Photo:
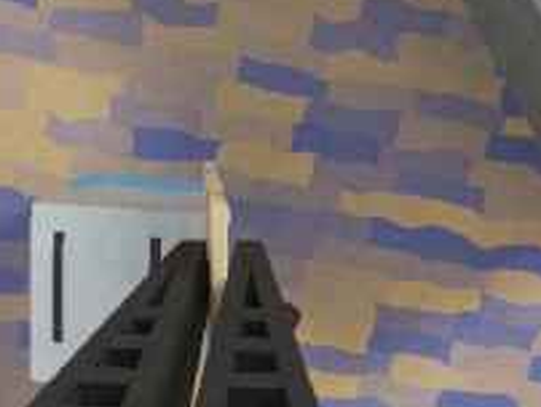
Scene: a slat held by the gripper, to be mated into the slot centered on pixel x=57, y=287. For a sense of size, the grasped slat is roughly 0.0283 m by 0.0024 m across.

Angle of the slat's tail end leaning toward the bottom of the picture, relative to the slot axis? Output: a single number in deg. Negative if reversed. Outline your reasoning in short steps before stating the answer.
Leading end at [208, 221]
50 mm back along its center line: [213, 262]
If it were straight, that would be at [182, 264]
The difference has a component of 2.1 px toward the top of the picture
At about 5.42 px/mm, that's 2.1 / 5.42 = 0.4 mm
Its tail end leans asin(0.4 / 50) = 0° that way
So: 0
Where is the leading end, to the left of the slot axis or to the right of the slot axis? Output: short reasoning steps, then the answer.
Leading end at [208, 221], slot at [57, 287]
Gap along the axis ≈ 4.0 mm
Pushed straight in, it lands at [209, 218]
Its miss has a component of 155.2 px to the right
Scale that way ≈ 4.01 px/mm
Offset = 155.2 / 4.01 = 38.7 mm
So: right
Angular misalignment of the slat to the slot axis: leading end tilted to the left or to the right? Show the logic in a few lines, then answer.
Leading end at [208, 221]
50 mm back along its center line: [213, 262]
If it were straight, that would be at [182, 264]
The difference has a component of 30.7 px to the right
At about 5.5 px/mm, that's 30.7 / 5.5 = 5.6 mm
Its tail end leans asin(5.6 / 50) = 6° that way, so its leading end points to the left
So: left
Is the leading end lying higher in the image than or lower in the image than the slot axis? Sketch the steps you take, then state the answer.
Leading end at [208, 221], slot at [57, 287]
Gap along the axis ≈ 4.0 mm
Pushed straight in, it lands at [209, 218]
Its miss has a component of 67.8 px toward the top of the picture
Scale that way ≈ 4.02 px/mm
Offset = 67.8 / 4.02 = 16.9 mm
So: higher
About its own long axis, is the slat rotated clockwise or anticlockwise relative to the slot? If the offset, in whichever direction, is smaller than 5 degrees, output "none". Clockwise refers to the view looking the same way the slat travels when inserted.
none
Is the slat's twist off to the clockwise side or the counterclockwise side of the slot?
counterclockwise
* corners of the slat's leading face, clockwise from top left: [203, 161], [213, 161], [213, 279], [202, 279]
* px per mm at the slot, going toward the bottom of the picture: 3.9
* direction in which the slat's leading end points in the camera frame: [-0.11, -0.25, 0.96]
